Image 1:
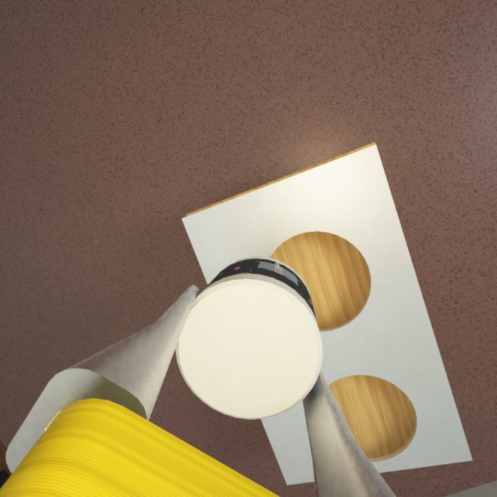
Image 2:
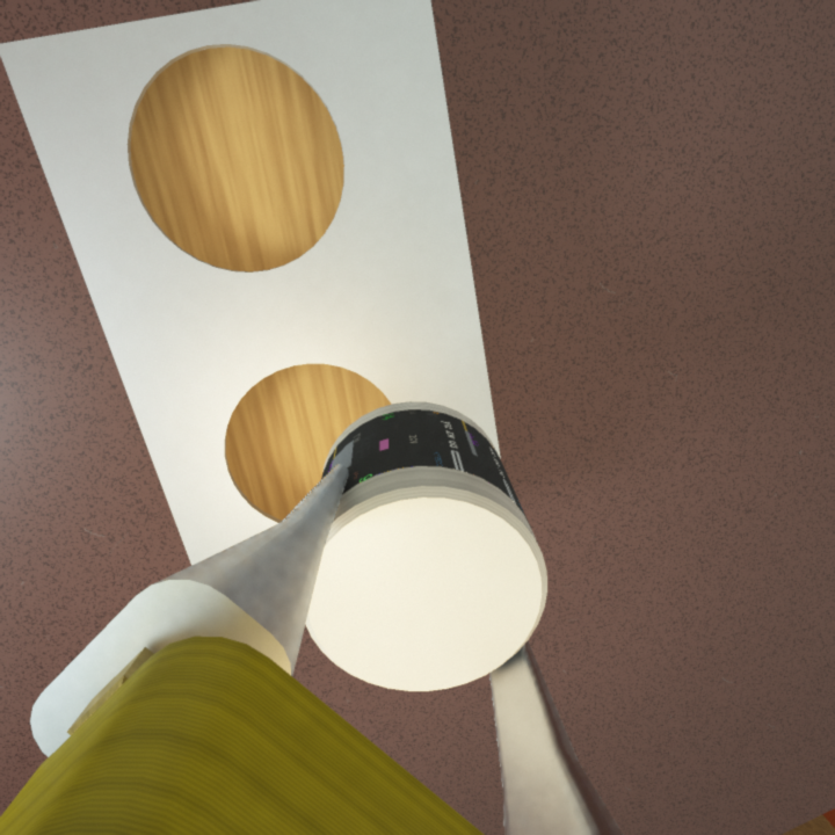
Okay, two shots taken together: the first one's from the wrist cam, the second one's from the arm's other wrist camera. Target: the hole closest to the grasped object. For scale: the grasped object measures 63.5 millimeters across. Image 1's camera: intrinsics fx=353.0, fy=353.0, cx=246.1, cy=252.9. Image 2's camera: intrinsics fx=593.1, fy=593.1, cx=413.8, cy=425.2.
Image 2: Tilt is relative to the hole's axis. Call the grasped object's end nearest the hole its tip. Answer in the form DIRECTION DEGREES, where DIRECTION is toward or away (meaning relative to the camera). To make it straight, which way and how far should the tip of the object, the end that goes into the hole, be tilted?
away 2
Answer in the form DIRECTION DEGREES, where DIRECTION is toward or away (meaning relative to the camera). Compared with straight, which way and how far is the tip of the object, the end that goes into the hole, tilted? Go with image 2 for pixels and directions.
toward 2
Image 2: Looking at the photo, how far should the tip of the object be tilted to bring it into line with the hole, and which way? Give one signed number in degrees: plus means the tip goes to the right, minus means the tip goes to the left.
-7°
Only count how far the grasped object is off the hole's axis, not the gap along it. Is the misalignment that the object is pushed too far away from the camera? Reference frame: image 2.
Yes
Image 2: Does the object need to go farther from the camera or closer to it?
Closer to the camera, by 5 mm.
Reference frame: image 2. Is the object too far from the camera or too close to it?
Too far from the camera, by 5 mm.
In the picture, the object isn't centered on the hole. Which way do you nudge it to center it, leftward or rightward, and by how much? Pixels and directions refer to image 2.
Leftward, 33 mm
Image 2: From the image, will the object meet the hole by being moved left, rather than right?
Yes
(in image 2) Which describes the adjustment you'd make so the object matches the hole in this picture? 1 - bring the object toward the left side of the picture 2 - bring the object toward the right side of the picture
1
